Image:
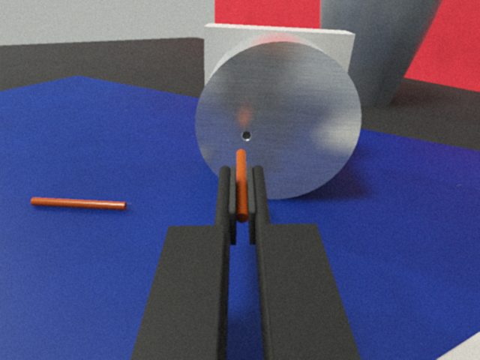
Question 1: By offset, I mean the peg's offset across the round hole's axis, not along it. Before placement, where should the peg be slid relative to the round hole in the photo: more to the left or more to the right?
It should be slid more to the right.
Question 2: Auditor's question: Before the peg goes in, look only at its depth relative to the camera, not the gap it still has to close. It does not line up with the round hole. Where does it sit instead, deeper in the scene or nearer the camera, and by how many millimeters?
Deeper in the scene, 1.6 mm
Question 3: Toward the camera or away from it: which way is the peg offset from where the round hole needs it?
Away
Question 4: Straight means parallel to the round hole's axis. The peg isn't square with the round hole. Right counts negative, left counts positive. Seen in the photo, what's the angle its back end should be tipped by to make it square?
2°
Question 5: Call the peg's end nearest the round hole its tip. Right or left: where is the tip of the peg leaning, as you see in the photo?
left
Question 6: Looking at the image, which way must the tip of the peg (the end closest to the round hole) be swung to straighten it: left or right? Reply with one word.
right
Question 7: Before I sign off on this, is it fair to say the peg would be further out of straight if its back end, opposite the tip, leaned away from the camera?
Yes
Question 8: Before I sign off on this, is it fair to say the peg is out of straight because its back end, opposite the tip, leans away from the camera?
Yes
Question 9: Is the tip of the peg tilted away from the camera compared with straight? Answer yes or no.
no
